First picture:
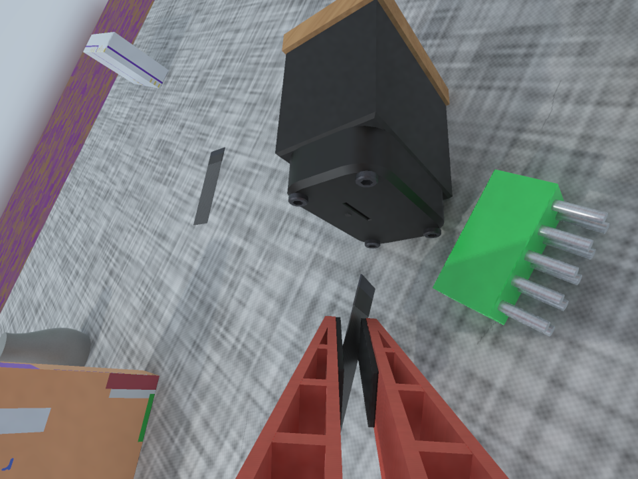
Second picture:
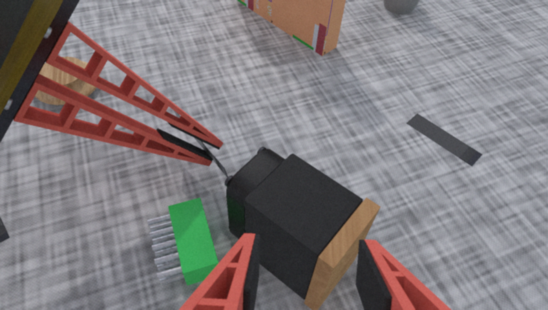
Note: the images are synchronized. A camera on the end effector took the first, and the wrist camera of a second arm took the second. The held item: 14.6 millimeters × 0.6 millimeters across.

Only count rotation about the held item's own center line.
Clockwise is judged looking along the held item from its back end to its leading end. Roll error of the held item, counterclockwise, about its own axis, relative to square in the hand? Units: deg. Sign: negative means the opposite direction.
24
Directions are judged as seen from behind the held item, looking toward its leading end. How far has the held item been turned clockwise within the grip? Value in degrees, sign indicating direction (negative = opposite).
-24
